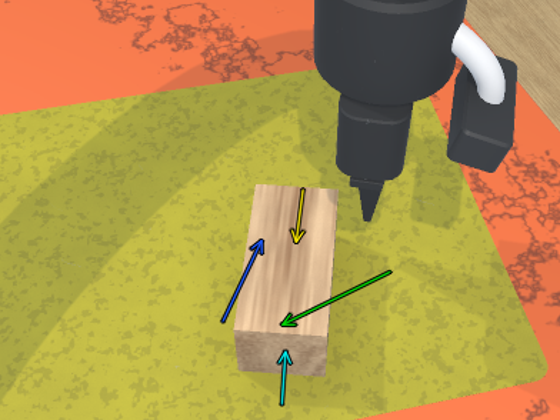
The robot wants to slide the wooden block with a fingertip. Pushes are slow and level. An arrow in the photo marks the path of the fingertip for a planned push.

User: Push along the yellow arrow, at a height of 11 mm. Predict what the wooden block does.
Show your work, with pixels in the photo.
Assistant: The push goes from (303, 189) to (296, 242).
In the photo, it goes mostly down.
The center of mass is at (289, 277). Projected to the push's height, it's at (289, 289).
The push's line passes through the center of mass.
Pushing down, through the center of mass, slides it with almost no turn.
Answer: It slides along with almost no turn.
